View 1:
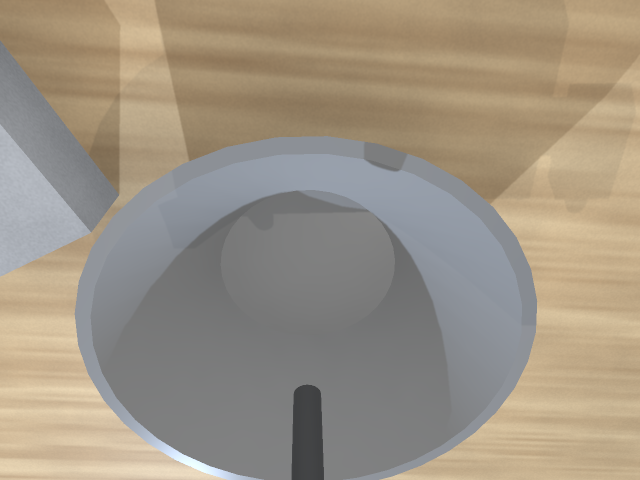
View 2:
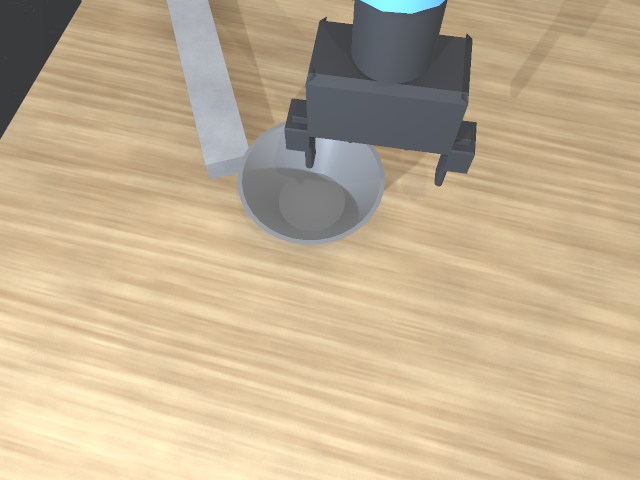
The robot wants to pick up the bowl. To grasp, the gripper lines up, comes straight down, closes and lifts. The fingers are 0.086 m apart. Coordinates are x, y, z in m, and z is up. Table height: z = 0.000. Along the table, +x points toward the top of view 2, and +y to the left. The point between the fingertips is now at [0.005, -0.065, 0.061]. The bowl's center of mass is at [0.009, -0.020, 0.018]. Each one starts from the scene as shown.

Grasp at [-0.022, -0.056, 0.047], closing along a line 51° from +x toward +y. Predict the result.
The fingers miss it, and close on air.

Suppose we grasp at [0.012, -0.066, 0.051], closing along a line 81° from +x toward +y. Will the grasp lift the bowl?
No.

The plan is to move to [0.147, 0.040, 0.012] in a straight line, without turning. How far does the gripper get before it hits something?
About 0.146 m
